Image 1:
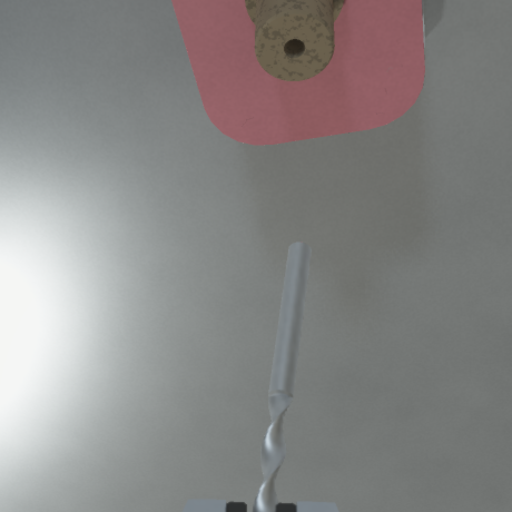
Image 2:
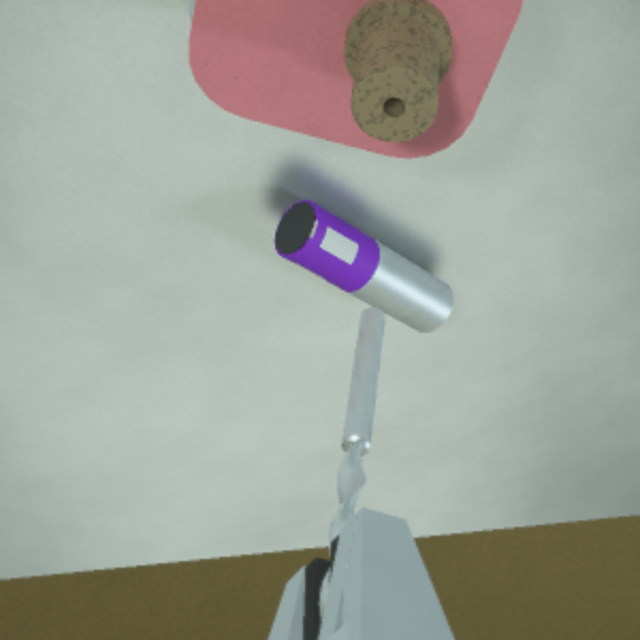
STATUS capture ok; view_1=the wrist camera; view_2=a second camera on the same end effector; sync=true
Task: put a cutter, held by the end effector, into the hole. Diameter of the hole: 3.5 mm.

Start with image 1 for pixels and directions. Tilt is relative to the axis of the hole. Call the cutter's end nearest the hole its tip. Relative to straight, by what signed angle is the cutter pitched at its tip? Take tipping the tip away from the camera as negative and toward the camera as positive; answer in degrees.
+5°

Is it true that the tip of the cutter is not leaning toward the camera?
No

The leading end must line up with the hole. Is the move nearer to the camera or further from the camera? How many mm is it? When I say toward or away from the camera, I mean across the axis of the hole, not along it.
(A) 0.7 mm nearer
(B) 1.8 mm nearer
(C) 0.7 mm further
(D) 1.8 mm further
A

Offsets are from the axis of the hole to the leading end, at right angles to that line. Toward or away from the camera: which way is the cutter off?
Away from the camera

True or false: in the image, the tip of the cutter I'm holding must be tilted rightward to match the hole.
False

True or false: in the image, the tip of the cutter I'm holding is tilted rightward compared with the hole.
True
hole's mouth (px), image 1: [294, 48]
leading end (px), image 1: [300, 247]
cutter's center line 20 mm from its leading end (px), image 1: [283, 373]
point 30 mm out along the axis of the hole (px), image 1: [294, 178]
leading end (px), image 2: [373, 315]
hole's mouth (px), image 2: [394, 107]
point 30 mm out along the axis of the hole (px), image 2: [385, 243]
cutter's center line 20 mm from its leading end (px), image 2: [358, 426]
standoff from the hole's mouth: 42.9 mm
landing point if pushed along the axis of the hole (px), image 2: [388, 109]
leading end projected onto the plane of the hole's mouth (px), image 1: [298, 52]

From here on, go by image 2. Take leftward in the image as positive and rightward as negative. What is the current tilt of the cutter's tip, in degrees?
-2°
